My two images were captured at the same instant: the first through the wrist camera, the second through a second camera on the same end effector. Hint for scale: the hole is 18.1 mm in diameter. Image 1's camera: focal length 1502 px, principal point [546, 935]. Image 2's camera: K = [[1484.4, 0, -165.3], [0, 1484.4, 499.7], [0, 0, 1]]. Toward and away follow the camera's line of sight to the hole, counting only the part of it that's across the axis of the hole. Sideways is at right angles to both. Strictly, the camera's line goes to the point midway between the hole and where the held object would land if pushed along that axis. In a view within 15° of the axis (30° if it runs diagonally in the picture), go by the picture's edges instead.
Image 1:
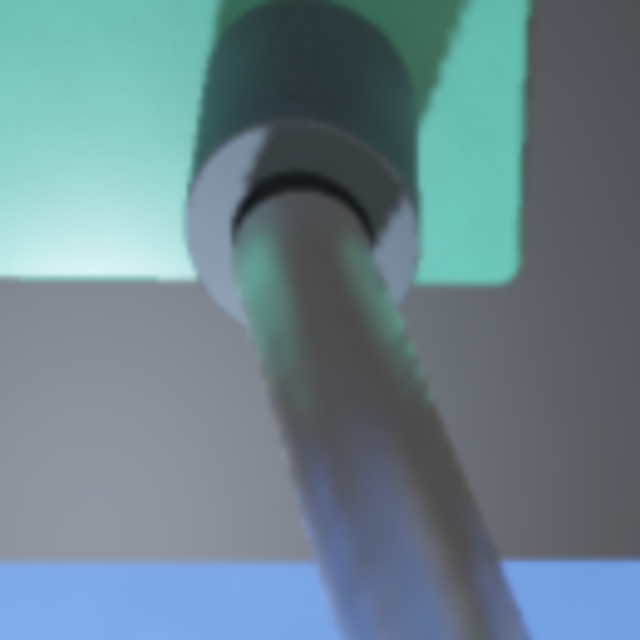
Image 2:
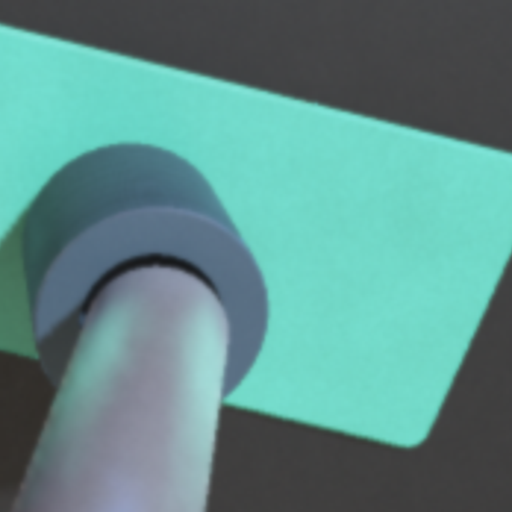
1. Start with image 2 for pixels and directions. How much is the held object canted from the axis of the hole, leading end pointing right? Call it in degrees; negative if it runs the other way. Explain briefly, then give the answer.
Leading end at [155, 334]
30 mm back along its center line: [130, 430]
If it were straight, that would be at [190, 433]
The difference has a component of 55.4 px left
At about 9.6 px/mm, that's 55.4 / 9.6 = 5.8 mm
Its rear end leans asin(5.8 / 30) = 11° that way, so its leading end points right
Final answer: +11
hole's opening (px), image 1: [303, 242]
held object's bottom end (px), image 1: [301, 262]
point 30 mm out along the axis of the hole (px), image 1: [295, 382]
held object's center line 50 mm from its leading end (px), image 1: [382, 494]
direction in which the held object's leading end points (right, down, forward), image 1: [-0.27, -0.75, 0.60]
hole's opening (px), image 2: [150, 322]
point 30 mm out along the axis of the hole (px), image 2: [183, 416]
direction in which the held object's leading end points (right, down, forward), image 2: [0.27, -0.44, 0.86]
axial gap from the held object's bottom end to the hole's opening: 4.7 mm
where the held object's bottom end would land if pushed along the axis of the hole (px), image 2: [151, 321]
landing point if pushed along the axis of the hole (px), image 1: [303, 242]

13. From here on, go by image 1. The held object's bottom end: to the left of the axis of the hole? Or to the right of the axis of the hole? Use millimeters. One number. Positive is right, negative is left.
0.0

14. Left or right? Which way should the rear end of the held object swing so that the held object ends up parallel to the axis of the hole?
left

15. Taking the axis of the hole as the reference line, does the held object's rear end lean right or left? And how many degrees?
right, 11°
